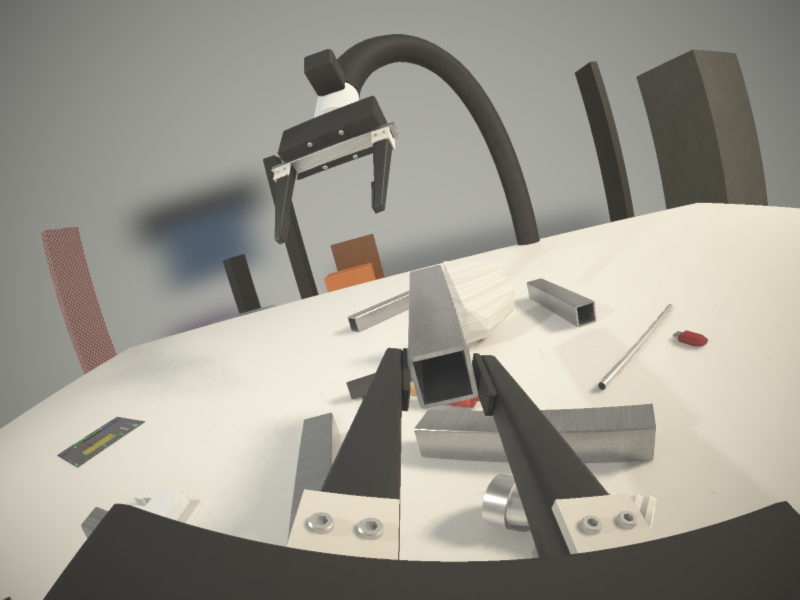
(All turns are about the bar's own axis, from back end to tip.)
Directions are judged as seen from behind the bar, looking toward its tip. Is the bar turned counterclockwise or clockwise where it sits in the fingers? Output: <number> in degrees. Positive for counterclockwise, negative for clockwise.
+20
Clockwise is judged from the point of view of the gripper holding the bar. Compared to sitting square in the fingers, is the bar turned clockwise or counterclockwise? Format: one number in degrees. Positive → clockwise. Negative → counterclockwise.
-20
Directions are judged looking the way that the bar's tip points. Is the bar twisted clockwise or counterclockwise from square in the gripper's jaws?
Counterclockwise
